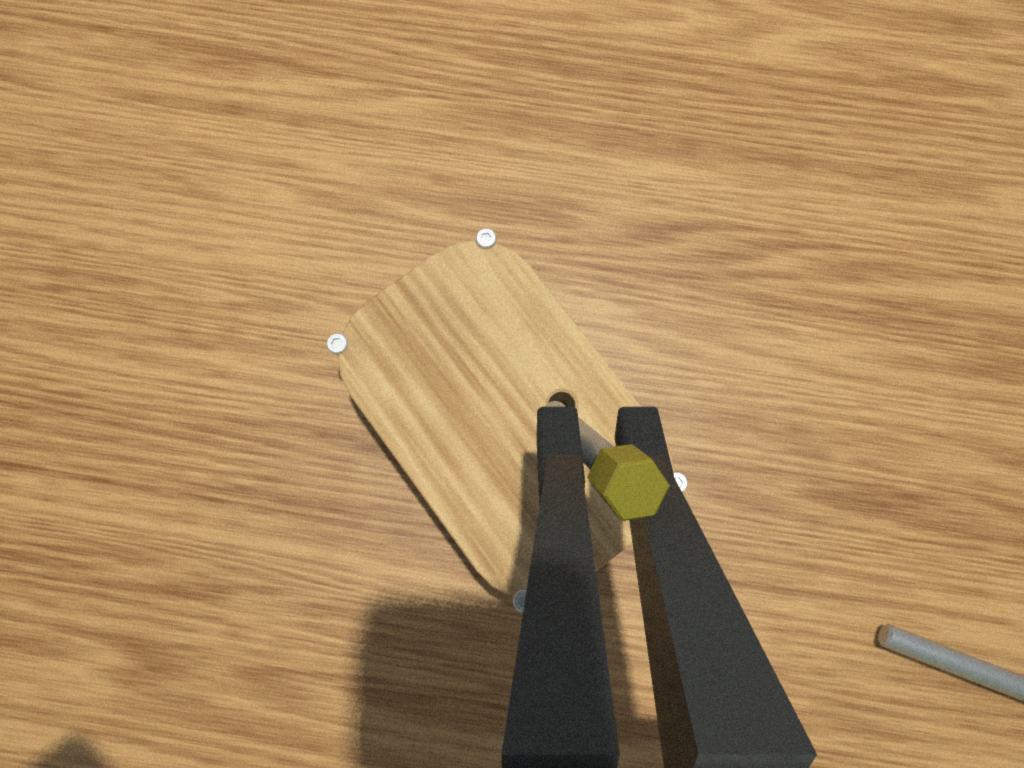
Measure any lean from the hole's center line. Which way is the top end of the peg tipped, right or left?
It's tipped right.
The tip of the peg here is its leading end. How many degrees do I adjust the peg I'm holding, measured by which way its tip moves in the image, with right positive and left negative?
8.9°
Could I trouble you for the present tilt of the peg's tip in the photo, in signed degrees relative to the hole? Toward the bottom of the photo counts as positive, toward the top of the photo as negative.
-19.5°
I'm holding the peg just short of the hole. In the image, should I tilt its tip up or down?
Down
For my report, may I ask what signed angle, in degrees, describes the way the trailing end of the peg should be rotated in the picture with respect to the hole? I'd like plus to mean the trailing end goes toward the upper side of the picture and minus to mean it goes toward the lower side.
+19.5°
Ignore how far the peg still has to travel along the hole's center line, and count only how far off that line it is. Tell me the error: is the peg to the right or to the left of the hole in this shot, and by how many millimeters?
To the left, 2.8 millimeters
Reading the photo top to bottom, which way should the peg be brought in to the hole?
Toward the top
